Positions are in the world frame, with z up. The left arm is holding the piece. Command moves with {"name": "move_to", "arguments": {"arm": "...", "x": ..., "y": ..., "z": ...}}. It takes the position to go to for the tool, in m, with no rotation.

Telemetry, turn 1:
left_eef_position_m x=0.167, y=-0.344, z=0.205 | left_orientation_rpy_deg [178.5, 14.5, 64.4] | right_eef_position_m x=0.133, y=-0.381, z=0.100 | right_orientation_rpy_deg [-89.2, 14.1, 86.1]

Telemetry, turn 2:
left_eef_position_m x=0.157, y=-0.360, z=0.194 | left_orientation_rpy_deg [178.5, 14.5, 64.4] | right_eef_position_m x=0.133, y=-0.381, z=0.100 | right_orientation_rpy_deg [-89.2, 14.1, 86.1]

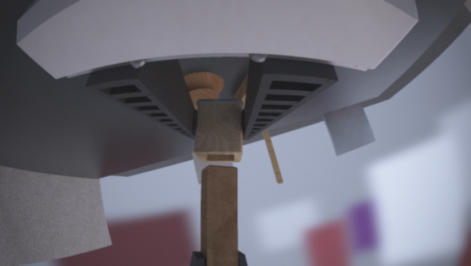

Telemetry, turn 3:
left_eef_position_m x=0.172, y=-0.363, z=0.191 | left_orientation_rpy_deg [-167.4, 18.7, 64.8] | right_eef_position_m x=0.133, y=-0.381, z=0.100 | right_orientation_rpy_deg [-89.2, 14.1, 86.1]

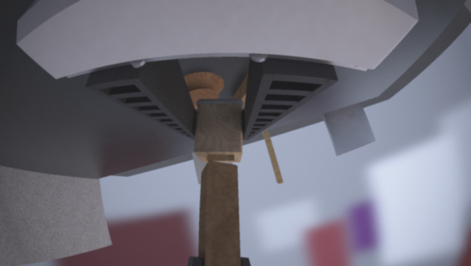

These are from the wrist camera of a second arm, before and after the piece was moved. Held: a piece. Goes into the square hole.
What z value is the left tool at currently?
0.191 m

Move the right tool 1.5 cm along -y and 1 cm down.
{"name": "move_to", "arguments": {"arm": "right", "x": 0.133, "y": -0.396, "z": 0.090}}

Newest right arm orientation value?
[-89.2, 14.1, 86.1]
